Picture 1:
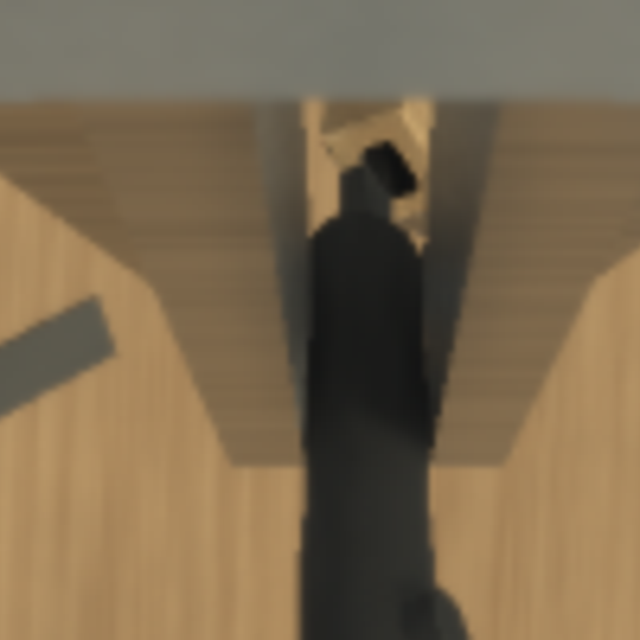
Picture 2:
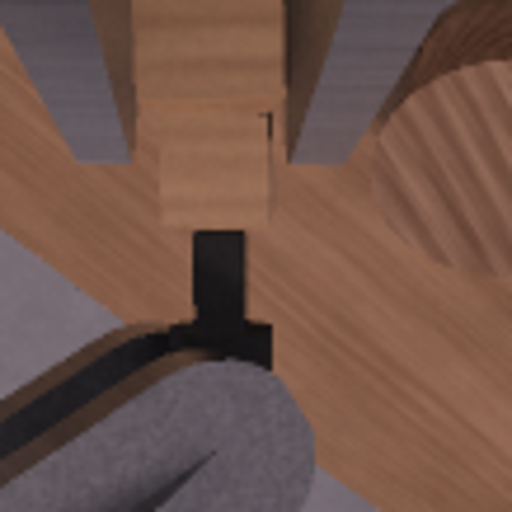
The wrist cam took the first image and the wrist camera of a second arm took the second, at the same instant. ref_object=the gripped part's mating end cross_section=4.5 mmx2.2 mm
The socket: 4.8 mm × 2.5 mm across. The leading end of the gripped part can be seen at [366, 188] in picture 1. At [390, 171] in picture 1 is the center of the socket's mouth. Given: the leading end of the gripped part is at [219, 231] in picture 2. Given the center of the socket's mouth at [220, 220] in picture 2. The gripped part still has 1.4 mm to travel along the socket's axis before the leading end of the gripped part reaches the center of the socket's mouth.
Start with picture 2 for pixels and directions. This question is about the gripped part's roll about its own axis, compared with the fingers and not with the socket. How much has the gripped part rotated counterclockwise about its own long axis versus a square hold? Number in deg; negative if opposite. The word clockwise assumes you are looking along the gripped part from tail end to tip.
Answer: +30
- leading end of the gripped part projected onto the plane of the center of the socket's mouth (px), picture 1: [368, 176]
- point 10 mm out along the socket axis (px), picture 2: [223, 332]
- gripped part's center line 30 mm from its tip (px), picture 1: [367, 496]

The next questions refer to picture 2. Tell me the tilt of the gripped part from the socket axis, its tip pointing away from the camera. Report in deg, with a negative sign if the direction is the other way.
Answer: +6
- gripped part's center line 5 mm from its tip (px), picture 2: [220, 288]
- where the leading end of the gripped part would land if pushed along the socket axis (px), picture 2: [218, 215]

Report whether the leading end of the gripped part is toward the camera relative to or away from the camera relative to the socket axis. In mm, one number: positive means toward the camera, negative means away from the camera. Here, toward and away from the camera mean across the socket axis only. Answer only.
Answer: -1.7

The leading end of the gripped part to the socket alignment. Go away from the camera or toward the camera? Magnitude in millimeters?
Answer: toward, 1.7 mm
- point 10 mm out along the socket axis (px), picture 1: [379, 264]

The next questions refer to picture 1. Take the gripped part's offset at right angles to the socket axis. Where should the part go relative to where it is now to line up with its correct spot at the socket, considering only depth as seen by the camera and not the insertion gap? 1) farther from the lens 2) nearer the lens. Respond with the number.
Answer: 2
